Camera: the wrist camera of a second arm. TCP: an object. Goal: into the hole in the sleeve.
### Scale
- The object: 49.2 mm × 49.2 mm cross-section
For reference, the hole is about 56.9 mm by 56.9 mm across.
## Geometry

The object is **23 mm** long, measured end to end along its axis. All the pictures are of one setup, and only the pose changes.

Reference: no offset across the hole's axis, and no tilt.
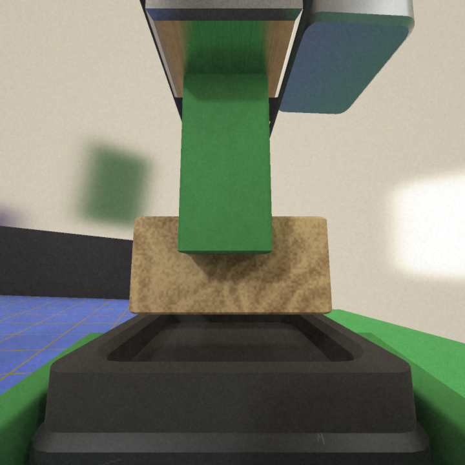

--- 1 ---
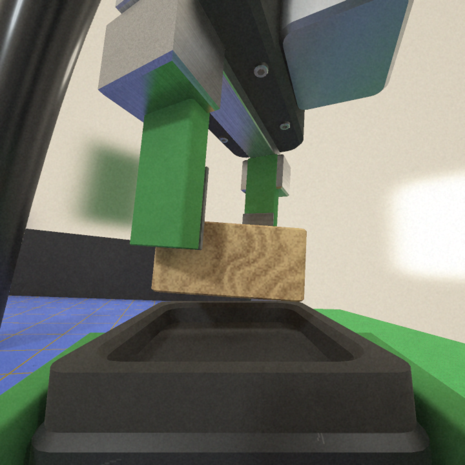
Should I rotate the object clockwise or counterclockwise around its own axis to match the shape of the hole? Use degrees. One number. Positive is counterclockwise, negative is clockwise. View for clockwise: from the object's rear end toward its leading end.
-1

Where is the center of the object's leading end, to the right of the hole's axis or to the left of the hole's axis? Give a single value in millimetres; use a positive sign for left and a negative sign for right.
1.0

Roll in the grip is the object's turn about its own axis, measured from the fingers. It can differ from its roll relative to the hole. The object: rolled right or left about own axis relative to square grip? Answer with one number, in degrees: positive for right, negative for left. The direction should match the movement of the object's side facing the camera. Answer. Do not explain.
29

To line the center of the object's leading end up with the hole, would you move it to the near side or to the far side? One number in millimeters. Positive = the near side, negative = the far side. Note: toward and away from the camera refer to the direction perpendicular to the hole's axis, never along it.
16.5

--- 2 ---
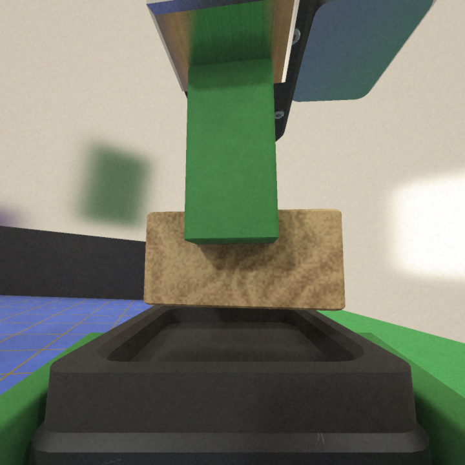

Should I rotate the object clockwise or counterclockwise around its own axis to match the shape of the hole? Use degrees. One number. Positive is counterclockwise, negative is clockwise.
6

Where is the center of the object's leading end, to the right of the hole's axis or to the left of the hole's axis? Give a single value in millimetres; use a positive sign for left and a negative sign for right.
-4.5

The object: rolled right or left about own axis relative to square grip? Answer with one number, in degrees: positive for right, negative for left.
0

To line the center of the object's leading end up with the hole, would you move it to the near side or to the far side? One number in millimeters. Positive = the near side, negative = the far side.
0.3

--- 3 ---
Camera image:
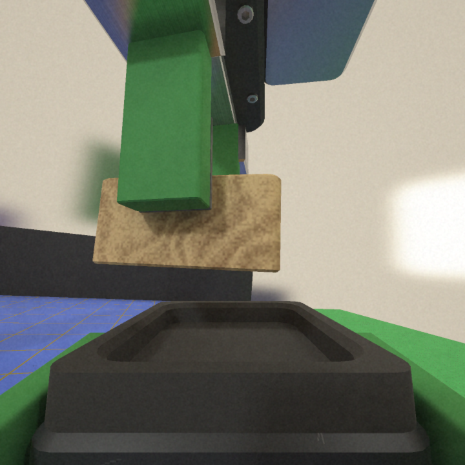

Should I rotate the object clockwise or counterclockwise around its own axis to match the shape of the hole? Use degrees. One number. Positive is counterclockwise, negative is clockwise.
9

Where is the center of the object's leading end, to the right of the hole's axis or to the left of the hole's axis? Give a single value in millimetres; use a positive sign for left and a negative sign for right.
9.1

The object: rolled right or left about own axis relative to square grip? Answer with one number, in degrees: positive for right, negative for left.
0

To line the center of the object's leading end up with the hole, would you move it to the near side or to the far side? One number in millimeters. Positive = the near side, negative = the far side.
0.9

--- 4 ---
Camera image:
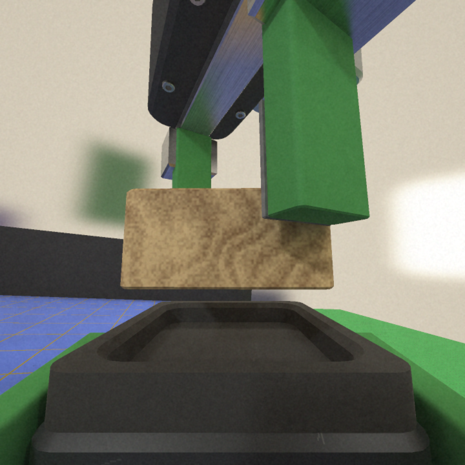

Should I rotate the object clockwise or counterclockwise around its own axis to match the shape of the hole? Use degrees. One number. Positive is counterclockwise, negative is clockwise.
1

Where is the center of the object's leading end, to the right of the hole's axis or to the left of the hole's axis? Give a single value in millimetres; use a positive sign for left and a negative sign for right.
0.6

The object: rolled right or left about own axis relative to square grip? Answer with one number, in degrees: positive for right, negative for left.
-30

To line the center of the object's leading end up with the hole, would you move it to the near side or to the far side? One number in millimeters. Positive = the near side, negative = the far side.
-3.2

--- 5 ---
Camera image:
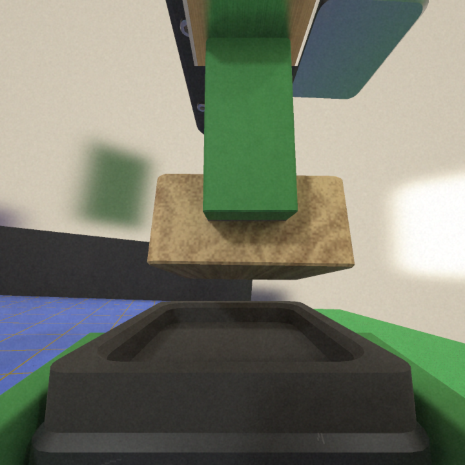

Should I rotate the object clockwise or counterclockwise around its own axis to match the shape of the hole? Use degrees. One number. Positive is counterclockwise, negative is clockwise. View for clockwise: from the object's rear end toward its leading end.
0

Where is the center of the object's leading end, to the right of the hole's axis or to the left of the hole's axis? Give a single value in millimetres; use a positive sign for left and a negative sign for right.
-4.8

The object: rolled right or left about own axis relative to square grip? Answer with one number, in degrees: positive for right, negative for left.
0

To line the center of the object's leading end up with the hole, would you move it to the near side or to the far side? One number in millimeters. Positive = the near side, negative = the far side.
-2.6

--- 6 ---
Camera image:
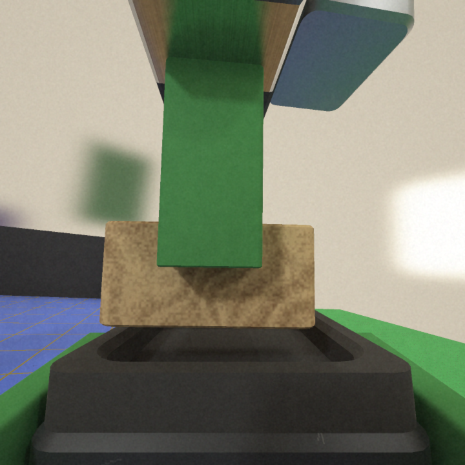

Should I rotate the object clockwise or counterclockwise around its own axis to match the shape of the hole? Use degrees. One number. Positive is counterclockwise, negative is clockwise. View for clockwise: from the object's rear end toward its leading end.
-1

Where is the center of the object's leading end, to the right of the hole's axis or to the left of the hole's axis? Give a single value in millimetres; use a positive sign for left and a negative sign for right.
5.5

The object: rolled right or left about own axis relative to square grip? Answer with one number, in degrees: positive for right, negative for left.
-4

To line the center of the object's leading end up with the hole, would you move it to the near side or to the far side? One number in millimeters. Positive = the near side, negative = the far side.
-2.3

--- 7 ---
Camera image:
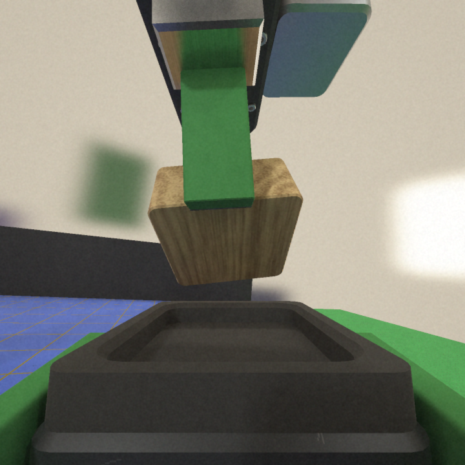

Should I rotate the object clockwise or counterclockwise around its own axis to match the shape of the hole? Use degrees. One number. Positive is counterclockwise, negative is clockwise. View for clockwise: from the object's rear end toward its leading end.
0

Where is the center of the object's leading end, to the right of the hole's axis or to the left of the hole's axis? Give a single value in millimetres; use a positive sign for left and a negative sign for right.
0.4

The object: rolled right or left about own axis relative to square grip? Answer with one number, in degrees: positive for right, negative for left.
2

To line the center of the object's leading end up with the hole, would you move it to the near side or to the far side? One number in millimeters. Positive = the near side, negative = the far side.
7.4
